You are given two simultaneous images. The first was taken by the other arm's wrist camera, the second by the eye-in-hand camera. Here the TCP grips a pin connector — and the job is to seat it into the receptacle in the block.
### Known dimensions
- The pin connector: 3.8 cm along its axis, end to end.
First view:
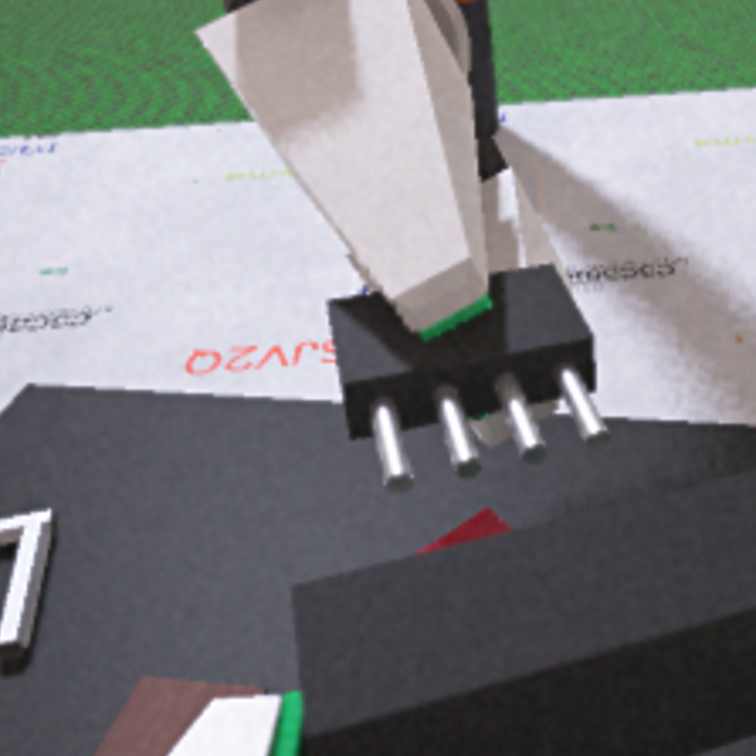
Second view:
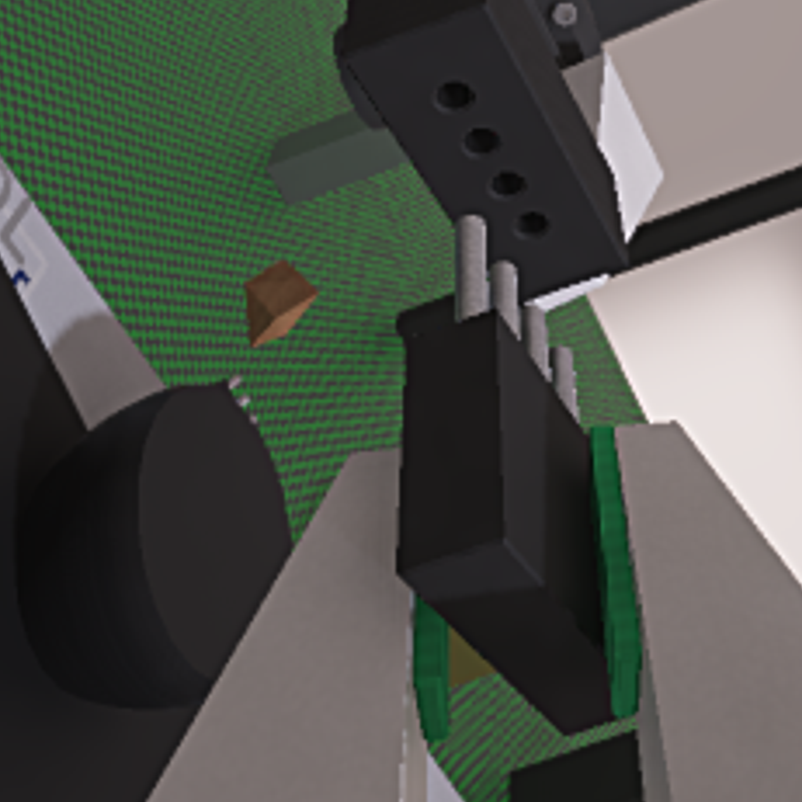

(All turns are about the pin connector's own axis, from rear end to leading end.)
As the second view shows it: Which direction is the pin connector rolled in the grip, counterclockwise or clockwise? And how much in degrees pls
Counterclockwise, 22.0°

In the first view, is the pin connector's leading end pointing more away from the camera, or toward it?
Toward

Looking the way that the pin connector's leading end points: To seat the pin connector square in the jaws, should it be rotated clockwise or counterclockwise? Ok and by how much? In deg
Clockwise, 22.0°
